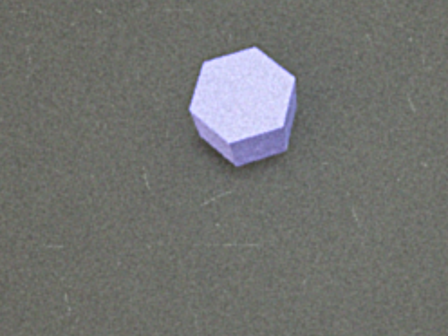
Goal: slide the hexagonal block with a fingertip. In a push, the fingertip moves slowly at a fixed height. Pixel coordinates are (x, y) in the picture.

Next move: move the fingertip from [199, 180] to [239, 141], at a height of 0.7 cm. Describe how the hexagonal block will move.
It slides, and turns counterclockwise by about 10° (seen from above).
